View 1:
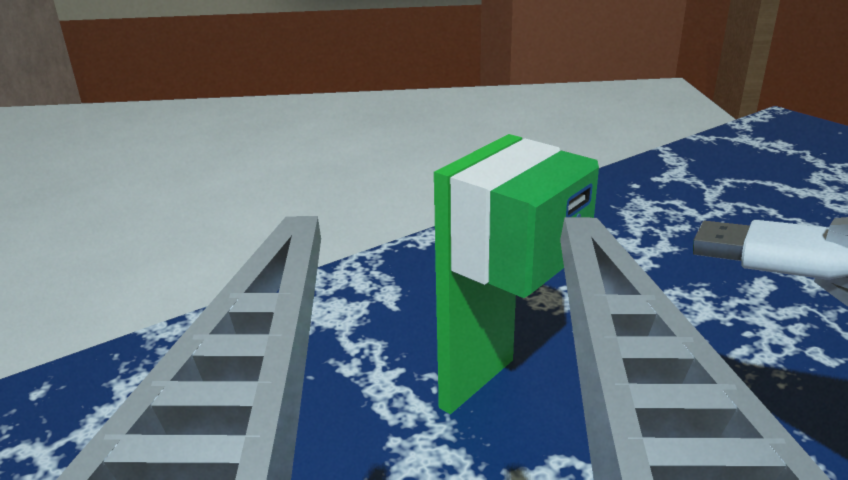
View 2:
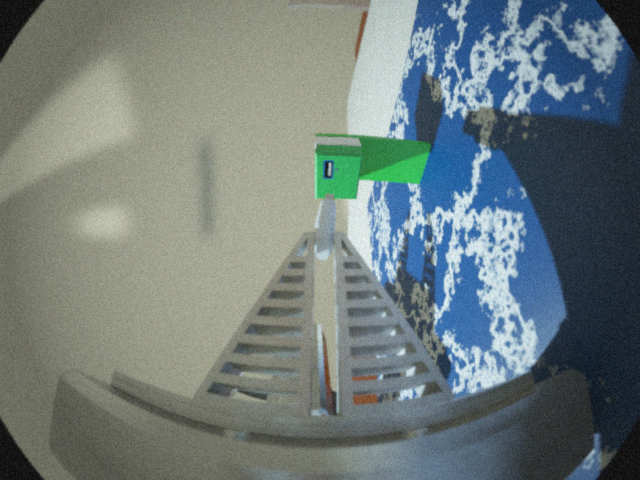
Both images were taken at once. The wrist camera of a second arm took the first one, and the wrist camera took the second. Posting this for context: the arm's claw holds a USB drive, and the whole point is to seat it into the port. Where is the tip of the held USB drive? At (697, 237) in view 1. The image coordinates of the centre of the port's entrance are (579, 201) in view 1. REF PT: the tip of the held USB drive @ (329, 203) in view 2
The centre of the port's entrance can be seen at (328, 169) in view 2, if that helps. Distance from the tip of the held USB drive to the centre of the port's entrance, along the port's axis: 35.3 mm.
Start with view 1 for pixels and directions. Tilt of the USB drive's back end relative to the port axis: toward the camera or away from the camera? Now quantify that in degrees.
6° away
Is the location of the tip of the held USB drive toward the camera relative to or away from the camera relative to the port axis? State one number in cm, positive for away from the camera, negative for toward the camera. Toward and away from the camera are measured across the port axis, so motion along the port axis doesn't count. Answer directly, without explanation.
0.00
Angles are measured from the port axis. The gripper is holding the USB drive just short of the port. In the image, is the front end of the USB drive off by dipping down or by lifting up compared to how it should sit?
down
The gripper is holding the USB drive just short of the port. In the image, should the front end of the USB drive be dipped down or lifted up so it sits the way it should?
up
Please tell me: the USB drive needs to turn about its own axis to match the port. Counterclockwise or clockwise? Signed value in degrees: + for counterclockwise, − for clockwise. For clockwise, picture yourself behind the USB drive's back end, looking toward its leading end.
-1
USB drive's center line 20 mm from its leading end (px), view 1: (782, 247)
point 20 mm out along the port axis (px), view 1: (643, 220)
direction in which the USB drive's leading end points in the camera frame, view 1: [-0.86, -0.13, 0.50]
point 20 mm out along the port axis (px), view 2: (329, 187)
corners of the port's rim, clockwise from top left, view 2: (324, 161), (332, 161), (331, 177), (324, 177)
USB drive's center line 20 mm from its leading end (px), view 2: (326, 224)
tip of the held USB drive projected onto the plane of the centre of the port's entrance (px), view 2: (328, 169)
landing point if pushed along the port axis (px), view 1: (579, 200)
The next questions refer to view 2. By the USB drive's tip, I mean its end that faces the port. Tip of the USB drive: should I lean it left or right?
Left.
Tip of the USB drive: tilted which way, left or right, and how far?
6° to the right
